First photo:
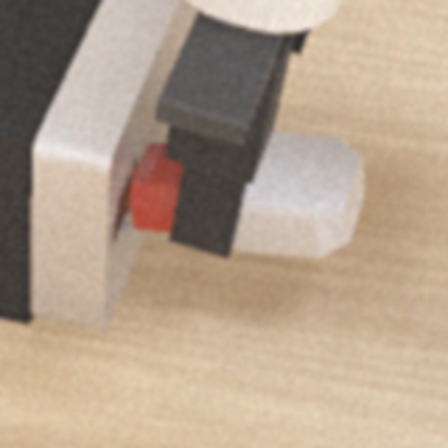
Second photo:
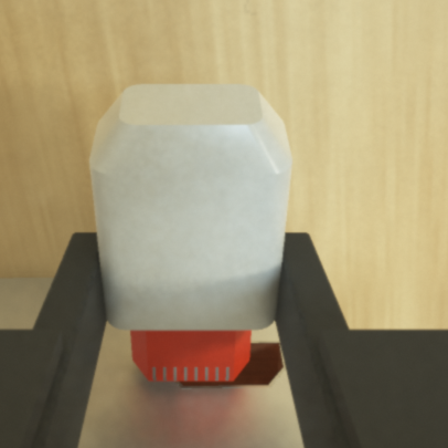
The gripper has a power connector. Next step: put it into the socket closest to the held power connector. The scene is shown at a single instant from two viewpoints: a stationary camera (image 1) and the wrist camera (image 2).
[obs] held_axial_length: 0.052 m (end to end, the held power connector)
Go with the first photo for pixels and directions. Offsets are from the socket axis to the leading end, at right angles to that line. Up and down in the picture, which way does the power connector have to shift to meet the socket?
Down

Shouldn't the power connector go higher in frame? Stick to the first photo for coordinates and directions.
No

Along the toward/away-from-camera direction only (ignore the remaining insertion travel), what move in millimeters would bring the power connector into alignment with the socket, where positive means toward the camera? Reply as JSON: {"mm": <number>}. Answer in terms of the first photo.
{"mm": 4}

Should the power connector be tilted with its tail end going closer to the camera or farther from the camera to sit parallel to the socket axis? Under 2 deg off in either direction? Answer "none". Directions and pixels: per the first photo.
farther

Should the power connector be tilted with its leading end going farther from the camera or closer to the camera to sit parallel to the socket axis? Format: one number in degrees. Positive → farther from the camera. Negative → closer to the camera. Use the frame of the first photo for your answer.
-8

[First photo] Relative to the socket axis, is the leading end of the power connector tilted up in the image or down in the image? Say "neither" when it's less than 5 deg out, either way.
down

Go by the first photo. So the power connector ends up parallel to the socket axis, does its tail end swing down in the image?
yes
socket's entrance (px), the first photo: (125, 198)
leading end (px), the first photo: (142, 181)
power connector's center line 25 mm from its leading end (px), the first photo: (244, 189)
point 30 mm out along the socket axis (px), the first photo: (249, 224)
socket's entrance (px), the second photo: (224, 363)
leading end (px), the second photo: (190, 356)
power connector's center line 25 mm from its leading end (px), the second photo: (190, 251)
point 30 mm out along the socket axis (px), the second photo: (225, 220)
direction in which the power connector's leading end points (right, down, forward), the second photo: [0.00, 0.80, 0.60]
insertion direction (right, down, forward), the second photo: [0.02, 0.89, 0.45]
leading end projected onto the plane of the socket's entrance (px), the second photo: (191, 366)
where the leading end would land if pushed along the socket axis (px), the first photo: (133, 179)
